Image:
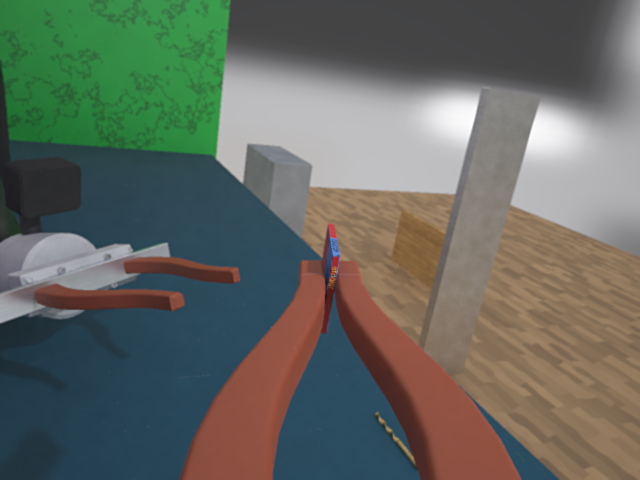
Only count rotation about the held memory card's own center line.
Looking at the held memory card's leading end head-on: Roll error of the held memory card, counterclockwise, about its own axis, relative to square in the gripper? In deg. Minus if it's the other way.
8
